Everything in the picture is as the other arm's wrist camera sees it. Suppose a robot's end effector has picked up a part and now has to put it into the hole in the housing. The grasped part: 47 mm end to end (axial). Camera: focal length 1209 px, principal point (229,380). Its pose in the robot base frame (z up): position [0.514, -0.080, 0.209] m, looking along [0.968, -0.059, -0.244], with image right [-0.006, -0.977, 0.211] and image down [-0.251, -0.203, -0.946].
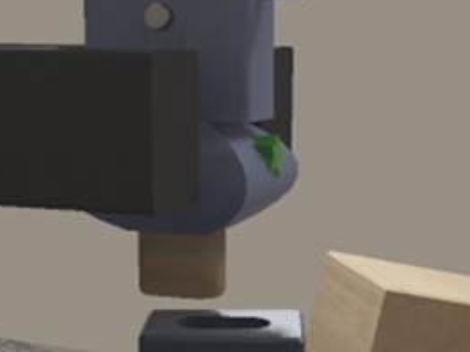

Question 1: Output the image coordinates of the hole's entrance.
(223,322)
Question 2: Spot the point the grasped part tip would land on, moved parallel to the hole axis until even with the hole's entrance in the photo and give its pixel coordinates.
(182,306)
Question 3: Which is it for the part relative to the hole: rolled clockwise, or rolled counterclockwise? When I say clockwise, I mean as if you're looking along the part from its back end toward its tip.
Clockwise
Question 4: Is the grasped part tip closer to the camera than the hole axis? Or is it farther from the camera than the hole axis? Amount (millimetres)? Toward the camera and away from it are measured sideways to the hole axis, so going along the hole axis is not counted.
6.8 mm farther
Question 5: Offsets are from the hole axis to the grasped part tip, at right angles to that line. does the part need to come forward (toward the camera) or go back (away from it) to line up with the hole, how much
forward, 6.8 mm
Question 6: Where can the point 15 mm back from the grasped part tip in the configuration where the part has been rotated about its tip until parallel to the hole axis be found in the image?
(180,137)
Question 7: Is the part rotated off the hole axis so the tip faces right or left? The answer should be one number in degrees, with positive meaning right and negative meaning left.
0.1
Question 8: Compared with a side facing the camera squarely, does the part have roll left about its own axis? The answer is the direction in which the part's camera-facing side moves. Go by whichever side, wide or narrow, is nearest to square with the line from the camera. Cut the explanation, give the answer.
Yes
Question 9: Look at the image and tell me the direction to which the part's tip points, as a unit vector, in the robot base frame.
[0.02, -0.21, -0.98]
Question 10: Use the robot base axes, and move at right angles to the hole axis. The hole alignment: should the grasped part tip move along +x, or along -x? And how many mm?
6.7 mm -x
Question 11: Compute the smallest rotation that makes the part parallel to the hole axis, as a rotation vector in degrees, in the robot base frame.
[0, 0, 0]
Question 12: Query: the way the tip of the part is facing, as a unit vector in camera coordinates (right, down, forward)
[0.00, 0.96, 0.27]
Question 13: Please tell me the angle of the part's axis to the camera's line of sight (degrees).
78.4
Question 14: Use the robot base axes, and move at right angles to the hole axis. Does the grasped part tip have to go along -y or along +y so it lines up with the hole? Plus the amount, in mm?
4.0 mm -y
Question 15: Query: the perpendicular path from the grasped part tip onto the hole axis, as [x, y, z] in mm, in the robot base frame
[-6.7, -4.0, 0.7]
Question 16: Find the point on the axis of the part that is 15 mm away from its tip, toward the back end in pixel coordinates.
(180,137)
